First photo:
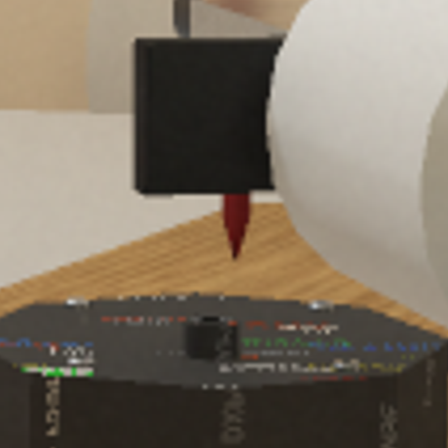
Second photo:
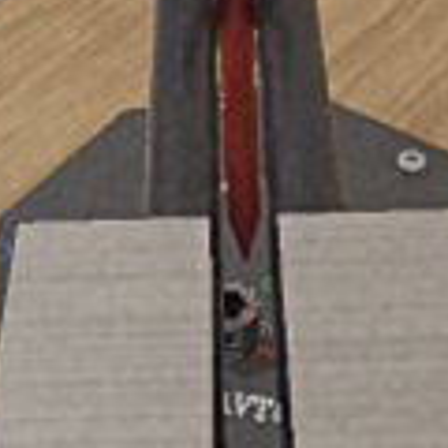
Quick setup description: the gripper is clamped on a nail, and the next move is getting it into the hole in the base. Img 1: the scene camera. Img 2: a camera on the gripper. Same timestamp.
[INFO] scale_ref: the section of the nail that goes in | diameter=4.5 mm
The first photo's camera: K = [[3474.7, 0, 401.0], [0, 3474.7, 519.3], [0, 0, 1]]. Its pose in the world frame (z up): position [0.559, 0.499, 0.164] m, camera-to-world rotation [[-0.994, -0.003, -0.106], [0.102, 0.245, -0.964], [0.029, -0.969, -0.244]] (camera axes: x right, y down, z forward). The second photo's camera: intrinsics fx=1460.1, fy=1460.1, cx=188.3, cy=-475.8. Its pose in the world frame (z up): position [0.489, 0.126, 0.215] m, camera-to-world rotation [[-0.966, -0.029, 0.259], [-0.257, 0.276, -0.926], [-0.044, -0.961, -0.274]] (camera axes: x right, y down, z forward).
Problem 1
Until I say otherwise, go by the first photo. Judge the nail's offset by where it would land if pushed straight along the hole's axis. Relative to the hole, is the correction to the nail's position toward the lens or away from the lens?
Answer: Away from the lens

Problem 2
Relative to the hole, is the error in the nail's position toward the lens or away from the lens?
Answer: Toward the lens

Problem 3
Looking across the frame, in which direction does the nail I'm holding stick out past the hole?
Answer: To the right.

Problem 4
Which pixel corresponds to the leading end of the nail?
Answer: [235, 259]

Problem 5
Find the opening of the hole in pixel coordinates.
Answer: [211, 320]

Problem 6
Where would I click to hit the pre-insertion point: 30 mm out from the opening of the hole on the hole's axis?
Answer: [214, 126]

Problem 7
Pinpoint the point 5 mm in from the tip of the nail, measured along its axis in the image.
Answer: [236, 226]

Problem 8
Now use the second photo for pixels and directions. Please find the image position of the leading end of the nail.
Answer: [245, 259]

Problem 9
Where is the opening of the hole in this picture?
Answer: [226, 304]

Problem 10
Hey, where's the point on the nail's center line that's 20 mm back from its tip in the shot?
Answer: [240, 128]

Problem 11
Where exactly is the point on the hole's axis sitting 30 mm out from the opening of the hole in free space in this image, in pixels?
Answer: [218, 112]

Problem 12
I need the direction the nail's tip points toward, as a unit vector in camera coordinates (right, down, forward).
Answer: [0.04, 0.96, 0.27]

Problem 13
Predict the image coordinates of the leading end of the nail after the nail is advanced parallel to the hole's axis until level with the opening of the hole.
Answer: [248, 322]

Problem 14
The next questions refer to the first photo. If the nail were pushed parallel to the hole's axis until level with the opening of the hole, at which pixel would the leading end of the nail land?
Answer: [234, 323]
